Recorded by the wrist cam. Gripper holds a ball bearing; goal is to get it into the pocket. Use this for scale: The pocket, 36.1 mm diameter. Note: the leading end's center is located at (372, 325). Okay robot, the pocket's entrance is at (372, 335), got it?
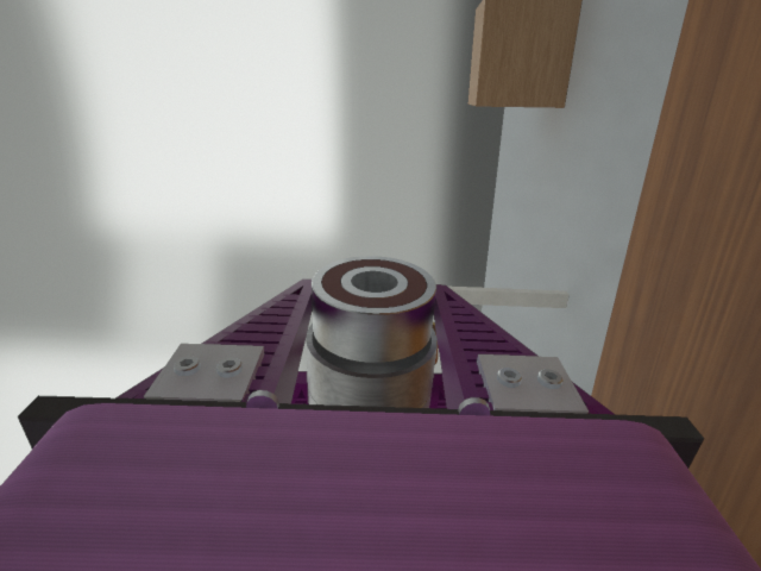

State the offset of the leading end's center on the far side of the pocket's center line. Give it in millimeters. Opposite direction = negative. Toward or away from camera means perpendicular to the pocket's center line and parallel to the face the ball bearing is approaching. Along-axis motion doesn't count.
-0.2

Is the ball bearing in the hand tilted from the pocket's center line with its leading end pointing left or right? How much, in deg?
0.0°
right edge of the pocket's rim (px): (431, 338)
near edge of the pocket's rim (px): (370, 373)
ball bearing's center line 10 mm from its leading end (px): (373, 296)
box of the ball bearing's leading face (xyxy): [313, 297, 431, 362]
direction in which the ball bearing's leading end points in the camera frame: [-0.05, 0.88, 0.47]
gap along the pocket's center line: 3.7 mm
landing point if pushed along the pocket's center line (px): (372, 336)
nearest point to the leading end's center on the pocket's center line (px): (372, 325)
